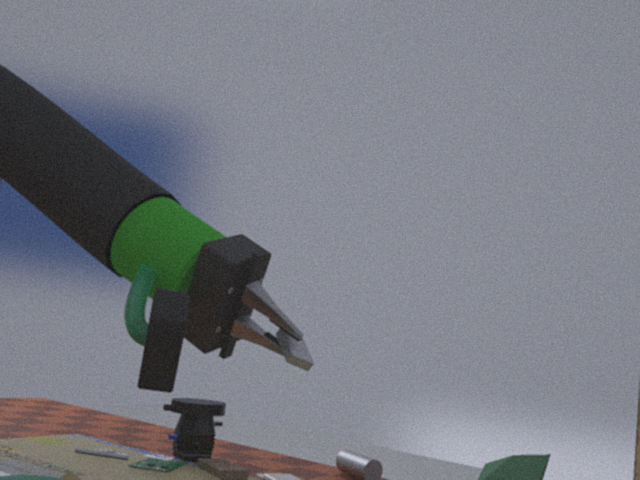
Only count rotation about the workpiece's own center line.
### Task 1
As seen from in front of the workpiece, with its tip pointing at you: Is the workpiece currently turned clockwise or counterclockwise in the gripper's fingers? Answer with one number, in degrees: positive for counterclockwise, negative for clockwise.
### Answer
-18.0
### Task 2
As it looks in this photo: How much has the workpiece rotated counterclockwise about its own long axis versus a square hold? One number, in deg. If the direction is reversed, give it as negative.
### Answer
-18.0
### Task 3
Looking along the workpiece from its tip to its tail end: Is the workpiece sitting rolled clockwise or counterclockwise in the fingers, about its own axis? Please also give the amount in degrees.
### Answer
18.0 degrees clockwise
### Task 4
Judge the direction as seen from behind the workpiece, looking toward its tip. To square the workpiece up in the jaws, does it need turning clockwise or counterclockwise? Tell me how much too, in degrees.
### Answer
18.0 degrees clockwise
